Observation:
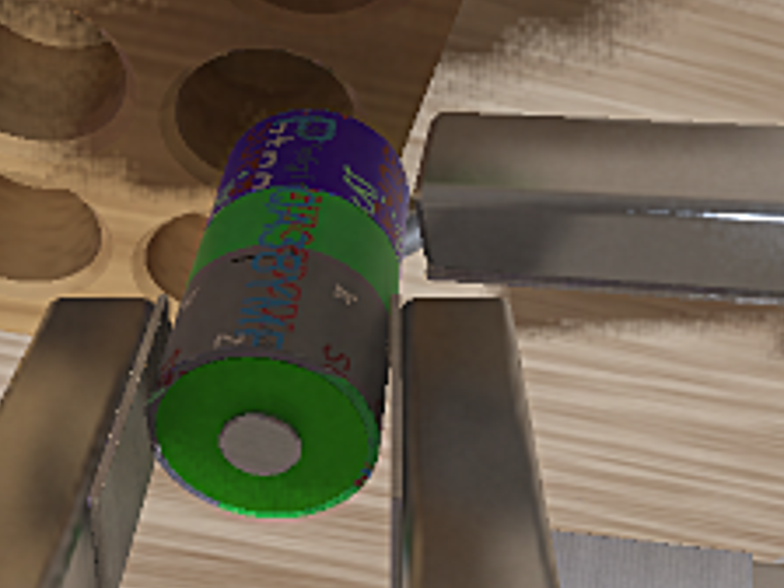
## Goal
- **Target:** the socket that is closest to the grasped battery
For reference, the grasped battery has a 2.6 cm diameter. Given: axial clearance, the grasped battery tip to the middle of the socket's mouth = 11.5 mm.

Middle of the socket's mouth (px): (264, 128)
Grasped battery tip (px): (316, 188)
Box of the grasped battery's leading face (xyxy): [225, 108, 408, 263]
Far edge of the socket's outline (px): (262, 191)
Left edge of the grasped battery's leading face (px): (225, 177)
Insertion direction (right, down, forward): [-0.01, -0.75, 0.66]
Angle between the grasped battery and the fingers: 11 degrees

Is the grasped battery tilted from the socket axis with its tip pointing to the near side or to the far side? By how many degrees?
Far side, 12 degrees

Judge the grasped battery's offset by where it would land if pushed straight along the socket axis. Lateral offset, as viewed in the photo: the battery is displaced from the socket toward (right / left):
Right

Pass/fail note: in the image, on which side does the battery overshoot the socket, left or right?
Right

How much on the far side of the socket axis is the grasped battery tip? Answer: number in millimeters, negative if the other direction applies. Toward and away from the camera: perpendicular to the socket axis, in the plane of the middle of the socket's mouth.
0.1

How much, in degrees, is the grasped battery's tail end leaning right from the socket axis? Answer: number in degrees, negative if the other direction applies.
-6

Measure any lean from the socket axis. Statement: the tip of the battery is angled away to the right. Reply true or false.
true
